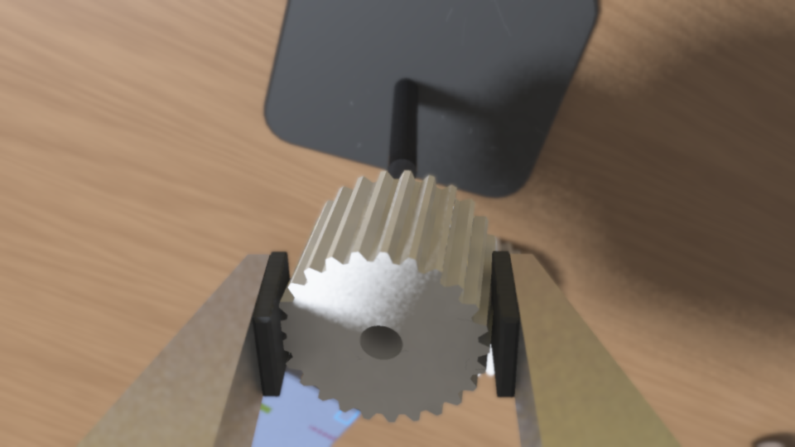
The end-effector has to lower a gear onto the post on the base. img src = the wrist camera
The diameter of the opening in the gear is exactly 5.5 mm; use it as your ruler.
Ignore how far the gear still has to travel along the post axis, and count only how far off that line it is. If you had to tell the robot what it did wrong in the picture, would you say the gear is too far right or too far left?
I'd say it's too far right.
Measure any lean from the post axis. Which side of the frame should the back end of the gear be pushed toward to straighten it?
Right
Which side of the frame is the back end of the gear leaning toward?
Left
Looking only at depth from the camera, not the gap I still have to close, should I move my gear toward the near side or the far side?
Toward the far side.
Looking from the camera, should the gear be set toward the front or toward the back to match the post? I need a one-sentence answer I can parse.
It should be set toward the back.
